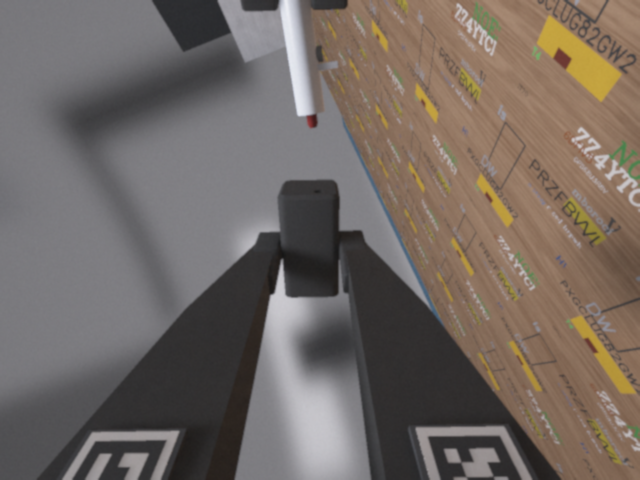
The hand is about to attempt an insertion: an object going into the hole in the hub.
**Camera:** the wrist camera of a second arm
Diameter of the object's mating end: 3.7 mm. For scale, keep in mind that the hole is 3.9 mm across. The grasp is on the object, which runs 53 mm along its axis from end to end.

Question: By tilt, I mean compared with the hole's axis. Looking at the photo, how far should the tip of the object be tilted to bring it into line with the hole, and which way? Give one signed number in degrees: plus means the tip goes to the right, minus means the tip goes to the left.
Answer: -7°

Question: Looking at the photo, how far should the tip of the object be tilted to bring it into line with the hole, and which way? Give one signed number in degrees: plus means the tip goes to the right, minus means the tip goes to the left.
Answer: -7°
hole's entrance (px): (318, 191)
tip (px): (313, 127)
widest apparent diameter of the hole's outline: 10 px
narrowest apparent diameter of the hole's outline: 3 px
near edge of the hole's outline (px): (318, 193)
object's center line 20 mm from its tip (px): (303, 62)
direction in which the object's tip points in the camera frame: [0.14, 0.88, 0.44]
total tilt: 7°
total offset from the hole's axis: 2 mm
